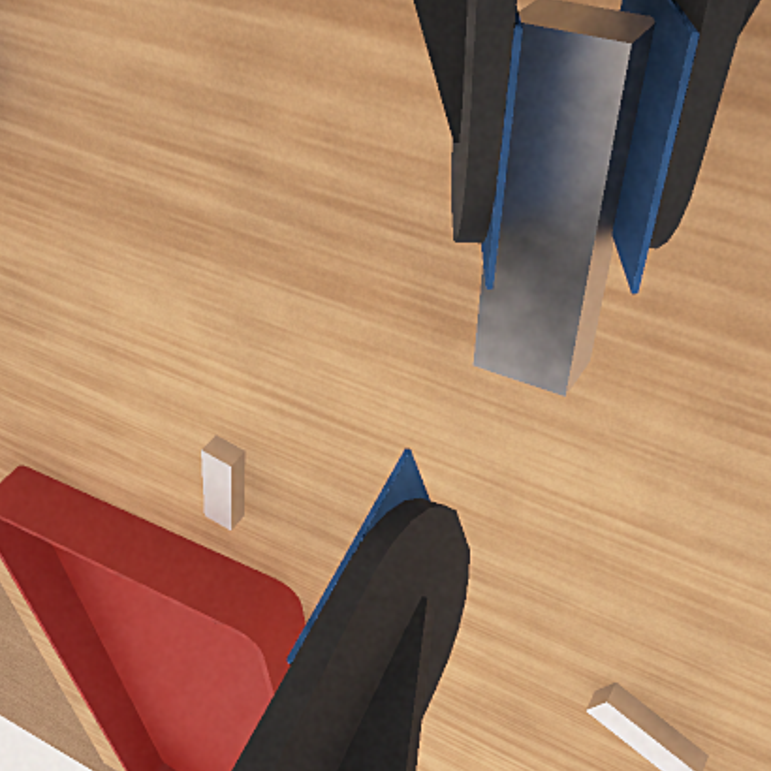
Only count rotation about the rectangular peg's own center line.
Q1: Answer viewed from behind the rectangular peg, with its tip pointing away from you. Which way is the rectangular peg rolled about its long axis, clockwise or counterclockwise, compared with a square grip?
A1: clockwise
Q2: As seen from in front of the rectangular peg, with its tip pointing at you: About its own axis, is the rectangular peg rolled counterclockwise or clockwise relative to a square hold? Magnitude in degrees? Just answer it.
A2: counterclockwise, 28°
